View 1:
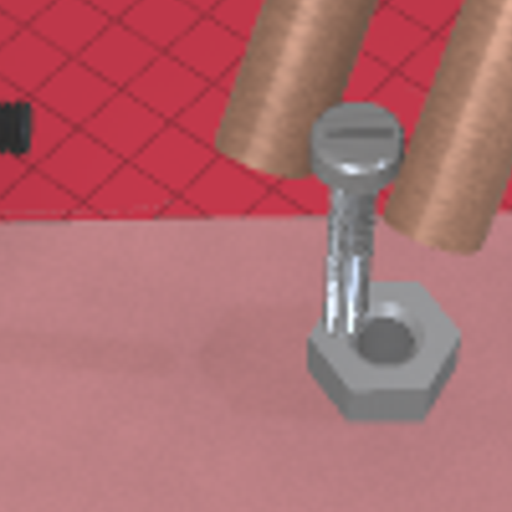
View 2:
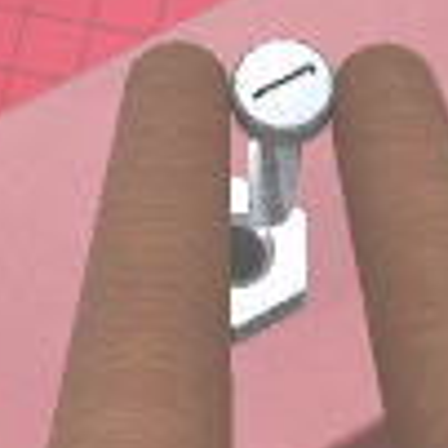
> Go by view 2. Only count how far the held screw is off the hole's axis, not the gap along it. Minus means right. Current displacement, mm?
-3.4 mm

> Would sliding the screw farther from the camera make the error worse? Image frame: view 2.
Yes

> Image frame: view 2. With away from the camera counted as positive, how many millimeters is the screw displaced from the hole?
3.5 mm

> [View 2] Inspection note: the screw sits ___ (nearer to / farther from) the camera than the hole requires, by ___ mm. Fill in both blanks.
Farther from, 3.5 mm
